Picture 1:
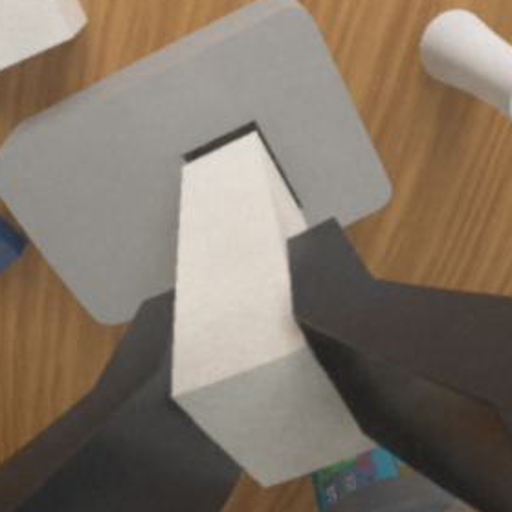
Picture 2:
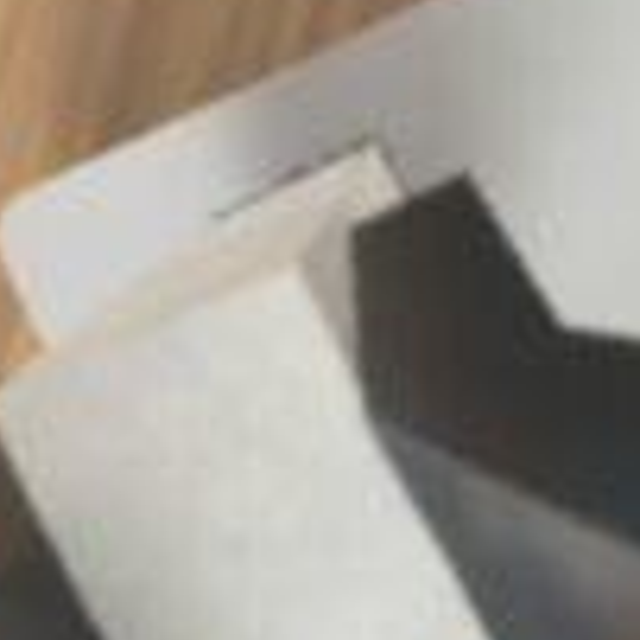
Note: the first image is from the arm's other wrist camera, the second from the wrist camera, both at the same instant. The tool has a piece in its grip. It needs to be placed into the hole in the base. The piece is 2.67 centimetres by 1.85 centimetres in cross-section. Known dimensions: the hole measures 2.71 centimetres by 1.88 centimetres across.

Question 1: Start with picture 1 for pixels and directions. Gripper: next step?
It's lined up and straight, so guide it straight in.
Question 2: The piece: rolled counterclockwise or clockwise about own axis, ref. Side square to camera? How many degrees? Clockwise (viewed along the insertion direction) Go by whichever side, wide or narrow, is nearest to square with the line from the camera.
Counterclockwise, 19 degrees
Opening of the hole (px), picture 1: (244, 185)
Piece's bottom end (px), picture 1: (245, 194)
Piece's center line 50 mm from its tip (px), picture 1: (268, 341)
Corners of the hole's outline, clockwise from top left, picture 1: (182, 157), (253, 122), (302, 210), (235, 241)
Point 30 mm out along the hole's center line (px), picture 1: (254, 255)
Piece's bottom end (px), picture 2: (349, 304)
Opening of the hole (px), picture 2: (353, 295)
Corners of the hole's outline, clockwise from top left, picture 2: (212, 215), (379, 136), (495, 371), (328, 447)
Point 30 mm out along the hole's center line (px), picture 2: (326, 366)
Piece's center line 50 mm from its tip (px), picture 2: (288, 457)
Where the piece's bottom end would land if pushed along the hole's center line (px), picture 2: (353, 295)
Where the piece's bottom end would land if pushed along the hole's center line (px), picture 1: (244, 185)
